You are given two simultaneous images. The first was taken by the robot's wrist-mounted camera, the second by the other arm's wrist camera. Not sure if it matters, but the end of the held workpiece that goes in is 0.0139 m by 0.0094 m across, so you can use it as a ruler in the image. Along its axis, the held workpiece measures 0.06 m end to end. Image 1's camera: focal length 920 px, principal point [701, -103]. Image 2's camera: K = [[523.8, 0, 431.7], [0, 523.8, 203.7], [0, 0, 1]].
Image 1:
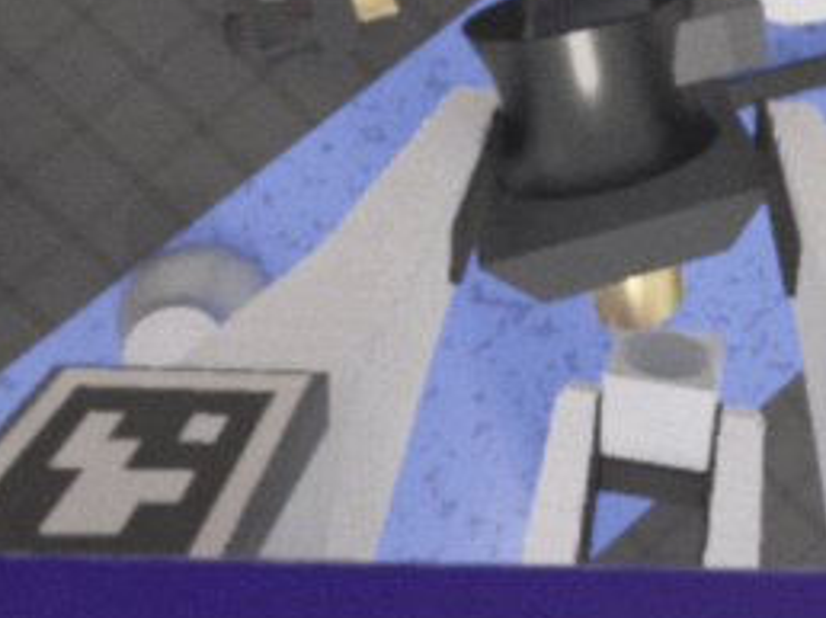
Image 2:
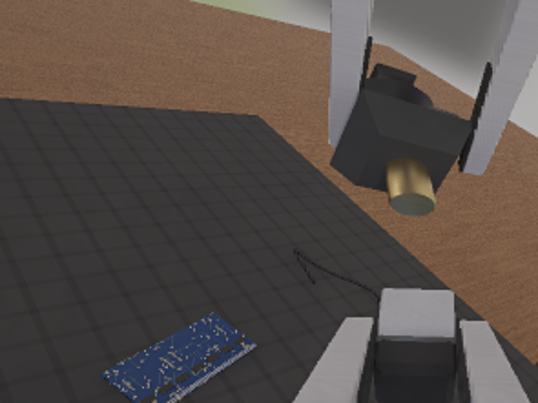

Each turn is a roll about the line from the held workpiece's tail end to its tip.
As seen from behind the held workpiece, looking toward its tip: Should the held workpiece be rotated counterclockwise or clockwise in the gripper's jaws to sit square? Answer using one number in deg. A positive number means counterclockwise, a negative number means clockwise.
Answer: -13.0

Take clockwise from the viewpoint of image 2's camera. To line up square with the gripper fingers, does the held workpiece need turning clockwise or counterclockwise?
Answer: counterclockwise

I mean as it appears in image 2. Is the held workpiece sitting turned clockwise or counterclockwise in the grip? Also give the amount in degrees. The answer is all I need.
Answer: clockwise, 13.0°

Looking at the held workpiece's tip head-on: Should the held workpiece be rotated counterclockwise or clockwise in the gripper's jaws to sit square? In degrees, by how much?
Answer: counterclockwise, 13.0°
